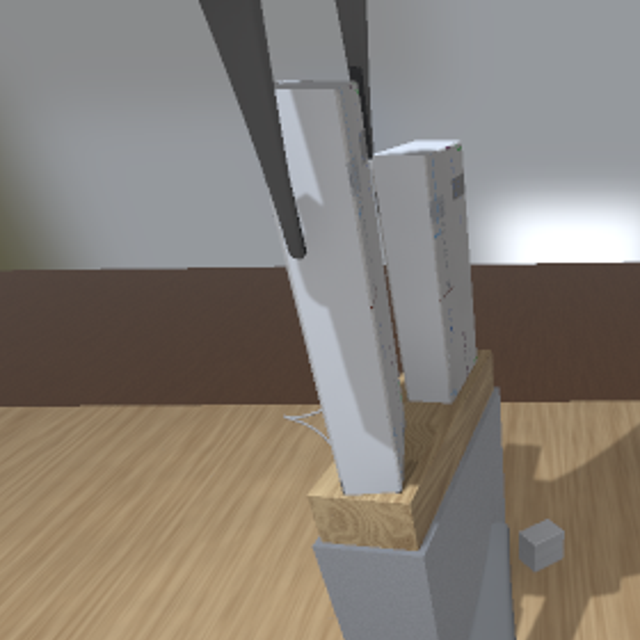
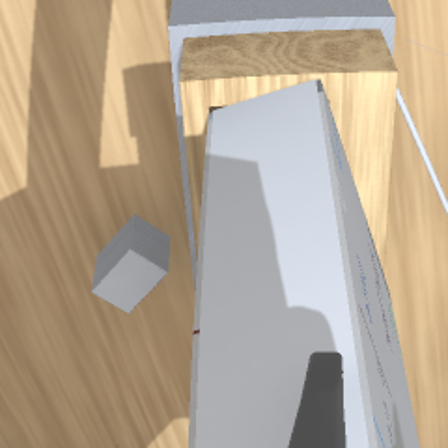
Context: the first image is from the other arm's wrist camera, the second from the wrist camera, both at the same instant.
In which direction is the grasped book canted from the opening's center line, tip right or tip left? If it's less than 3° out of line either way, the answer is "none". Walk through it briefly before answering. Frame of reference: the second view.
Tip at (306, 207)
30 mm back along its center line: (314, 287)
If it were straight, that would be at (318, 287)
The difference has a component of 4.3 px left
At about 5.07 px/mm, that's 4.3 / 5.07 = 0.8 mm
Its tail end leans asin(0.8 / 30) = 2° that way, so its tip points right
Answer: none
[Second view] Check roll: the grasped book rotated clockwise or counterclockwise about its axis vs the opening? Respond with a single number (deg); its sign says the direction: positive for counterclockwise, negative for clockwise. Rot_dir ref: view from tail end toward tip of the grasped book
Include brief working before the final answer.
Across its tip, its midline runs from (257, 221) to (355, 193)
Matched to the opening, that would run from (254, 209) to (357, 205)
So it's rolled about 17° counterclockwise
Answer: 17
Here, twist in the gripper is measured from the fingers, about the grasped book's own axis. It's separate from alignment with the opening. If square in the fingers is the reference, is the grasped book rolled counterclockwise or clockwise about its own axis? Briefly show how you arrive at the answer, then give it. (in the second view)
Across its tip, its midline runs from (257, 221) to (355, 193)
Square in the fingers, that would run from (254, 210) to (357, 204)
So it's rolled about 16° counterclockwise
Answer: Counterclockwise
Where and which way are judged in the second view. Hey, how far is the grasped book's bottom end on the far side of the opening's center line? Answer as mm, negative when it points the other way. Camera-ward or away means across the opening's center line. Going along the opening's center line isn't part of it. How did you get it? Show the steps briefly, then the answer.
The second view: tip at (306, 207), opening at (272, 221)
The first view: tip at (377, 455), opening at (396, 454)
Let g be the gap along the axis, d the offset away from the second view's camera, and s the offset to the right in the second view
s ≈ 7.8 mm
In the second view it looks -2.4 mm out along the axis: 0.55 g + 0.83 d - 0.03 s = -2.4
In the first view it looks 0.6 mm out along the axis: 0.87 g + 0.46 d + 0.16 s = 0.6
Solving: g = 1.0 mm, d = -3.3 mm
Answer: -3.3
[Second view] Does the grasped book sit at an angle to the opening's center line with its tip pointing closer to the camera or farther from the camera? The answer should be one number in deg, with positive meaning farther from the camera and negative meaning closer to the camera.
1
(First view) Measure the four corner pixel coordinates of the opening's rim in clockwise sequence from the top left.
(392, 421), (440, 424), (401, 493), (344, 488)
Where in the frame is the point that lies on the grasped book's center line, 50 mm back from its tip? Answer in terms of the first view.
(356, 343)
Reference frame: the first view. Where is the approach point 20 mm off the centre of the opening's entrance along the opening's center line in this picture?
(388, 413)
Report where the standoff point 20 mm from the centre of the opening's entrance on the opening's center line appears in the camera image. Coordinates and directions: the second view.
(277, 273)
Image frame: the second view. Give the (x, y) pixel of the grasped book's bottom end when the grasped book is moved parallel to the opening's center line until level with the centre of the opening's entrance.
(305, 204)
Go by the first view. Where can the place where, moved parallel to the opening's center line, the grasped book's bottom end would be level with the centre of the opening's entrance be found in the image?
(377, 457)
